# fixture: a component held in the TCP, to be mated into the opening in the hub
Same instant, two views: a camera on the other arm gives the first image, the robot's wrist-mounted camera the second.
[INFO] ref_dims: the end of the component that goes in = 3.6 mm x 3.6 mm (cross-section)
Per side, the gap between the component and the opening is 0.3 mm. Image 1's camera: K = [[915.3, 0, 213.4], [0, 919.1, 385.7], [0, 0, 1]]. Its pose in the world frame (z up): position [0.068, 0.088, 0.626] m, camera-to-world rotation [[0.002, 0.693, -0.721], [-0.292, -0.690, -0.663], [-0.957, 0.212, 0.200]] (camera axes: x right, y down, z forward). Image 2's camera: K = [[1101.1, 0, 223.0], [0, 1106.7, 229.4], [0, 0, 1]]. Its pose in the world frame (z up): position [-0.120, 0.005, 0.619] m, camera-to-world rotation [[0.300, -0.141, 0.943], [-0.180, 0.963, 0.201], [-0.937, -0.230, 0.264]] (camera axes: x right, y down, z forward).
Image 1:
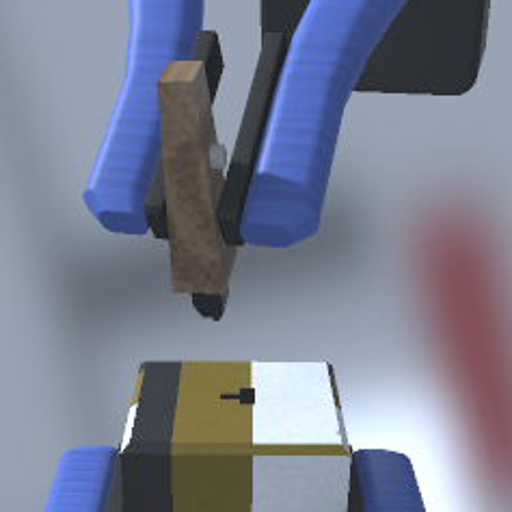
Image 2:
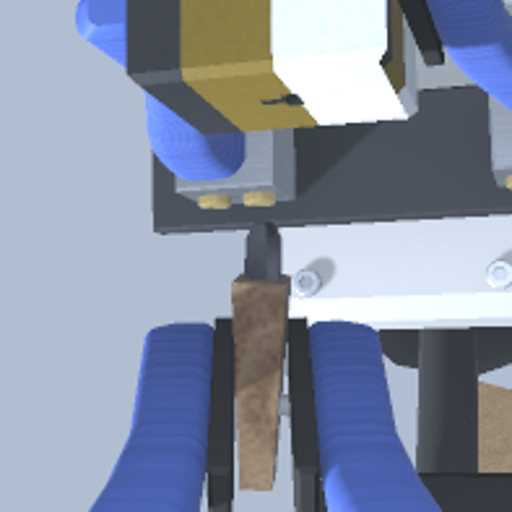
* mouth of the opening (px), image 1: (237, 396)
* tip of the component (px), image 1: (211, 316)
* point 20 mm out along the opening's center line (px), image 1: (239, 234)
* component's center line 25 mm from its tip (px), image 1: (183, 97)
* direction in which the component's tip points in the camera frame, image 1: [0.10, 0.77, 0.63]
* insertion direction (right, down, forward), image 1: [0.00, 0.89, 0.46]
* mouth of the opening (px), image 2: (281, 101)
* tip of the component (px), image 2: (263, 222)
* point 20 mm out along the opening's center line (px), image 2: (285, 298)
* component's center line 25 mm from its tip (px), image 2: (258, 460)
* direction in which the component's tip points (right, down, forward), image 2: [0.02, -1.00, -0.08]
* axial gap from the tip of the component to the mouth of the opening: 11.8 mm
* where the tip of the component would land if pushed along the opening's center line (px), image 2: (262, 112)
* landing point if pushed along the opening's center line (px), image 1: (212, 409)

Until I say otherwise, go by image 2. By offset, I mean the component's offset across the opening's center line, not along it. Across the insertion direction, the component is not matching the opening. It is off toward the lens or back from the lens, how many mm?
Back from the lens, 4.0 mm.

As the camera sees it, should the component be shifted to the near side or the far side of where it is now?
the near side

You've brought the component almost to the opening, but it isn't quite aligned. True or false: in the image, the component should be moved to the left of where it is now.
False

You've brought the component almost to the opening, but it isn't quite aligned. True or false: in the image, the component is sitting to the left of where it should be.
True

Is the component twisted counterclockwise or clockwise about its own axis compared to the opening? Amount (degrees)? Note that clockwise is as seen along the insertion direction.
Unclear from this view: somewhere between 36.0° clockwise and 4.0° clockwise. A closer look or another angle would help.

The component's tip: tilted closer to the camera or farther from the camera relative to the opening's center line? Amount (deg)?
closer, 13.6°

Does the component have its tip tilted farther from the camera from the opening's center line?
no

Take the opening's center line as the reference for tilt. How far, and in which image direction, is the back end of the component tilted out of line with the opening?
2.2° to the left

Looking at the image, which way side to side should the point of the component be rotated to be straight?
Left

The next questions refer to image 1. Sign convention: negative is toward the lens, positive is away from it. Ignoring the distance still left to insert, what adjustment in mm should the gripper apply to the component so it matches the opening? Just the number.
3.4

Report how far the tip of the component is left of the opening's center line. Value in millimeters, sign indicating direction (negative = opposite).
3.0

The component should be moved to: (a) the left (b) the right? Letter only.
b
